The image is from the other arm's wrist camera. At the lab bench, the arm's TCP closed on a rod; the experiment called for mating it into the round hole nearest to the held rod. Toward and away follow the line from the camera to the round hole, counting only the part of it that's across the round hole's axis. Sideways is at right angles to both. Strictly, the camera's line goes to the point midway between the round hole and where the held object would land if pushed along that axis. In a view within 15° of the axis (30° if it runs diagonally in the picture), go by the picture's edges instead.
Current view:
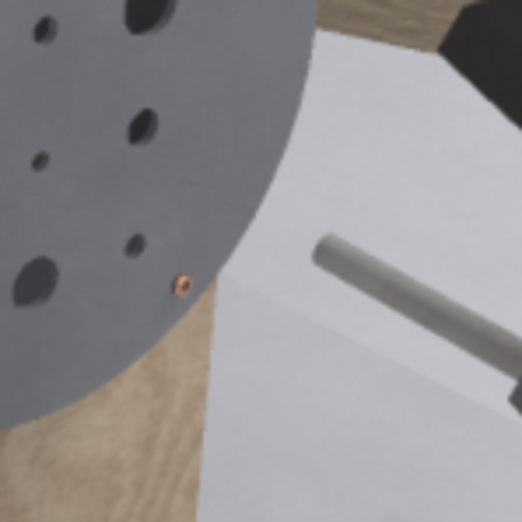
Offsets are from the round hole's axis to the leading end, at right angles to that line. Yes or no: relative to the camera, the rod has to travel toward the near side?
Yes

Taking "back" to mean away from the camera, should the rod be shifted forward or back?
forward

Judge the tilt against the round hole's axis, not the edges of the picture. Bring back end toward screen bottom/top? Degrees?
Toward screen top, 2°

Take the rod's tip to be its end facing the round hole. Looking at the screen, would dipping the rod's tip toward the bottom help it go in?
Yes
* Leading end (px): [324, 249]
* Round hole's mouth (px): [143, 128]
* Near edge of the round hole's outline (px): [130, 122]
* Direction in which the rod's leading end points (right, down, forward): [-0.61, -0.34, 0.71]
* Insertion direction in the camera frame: [-0.62, -0.31, 0.72]

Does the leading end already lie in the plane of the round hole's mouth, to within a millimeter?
No
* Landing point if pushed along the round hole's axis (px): [140, 155]
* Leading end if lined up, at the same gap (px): [328, 221]
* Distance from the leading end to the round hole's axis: 4.8 mm
